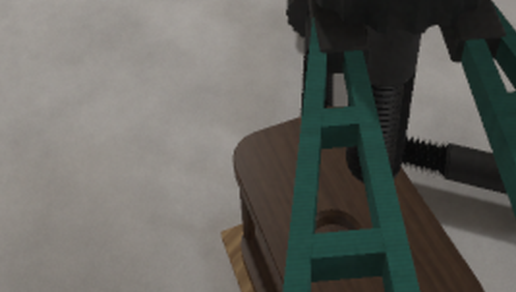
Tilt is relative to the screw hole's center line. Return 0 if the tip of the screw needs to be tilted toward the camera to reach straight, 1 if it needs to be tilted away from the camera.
0
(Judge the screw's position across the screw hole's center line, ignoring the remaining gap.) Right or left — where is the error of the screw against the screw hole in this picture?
Right
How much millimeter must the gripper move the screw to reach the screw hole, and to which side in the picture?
9.7 mm to the left
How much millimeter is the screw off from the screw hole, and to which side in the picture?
9.7 mm to the right
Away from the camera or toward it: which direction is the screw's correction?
Toward the camera.
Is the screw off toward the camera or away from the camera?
away from the camera
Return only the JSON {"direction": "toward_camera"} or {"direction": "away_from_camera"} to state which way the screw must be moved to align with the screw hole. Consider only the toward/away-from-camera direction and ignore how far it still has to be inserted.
{"direction": "toward_camera"}
